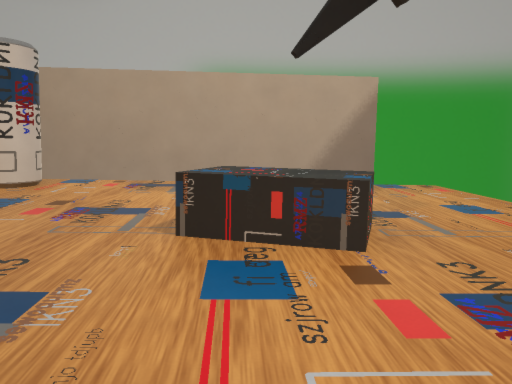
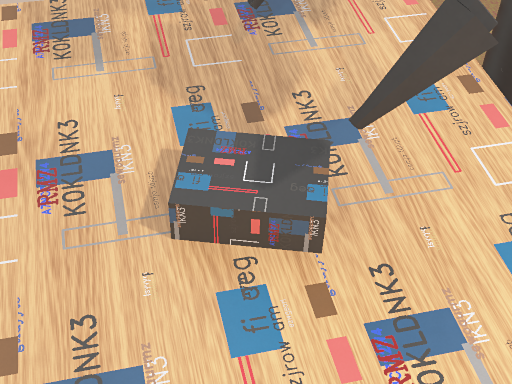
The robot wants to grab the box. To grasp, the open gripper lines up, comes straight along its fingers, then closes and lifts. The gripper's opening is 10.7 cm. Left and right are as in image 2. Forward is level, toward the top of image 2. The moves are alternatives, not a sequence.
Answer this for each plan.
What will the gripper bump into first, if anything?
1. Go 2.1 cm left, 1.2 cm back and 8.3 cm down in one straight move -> Nothing
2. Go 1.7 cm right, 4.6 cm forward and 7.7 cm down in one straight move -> Nothing
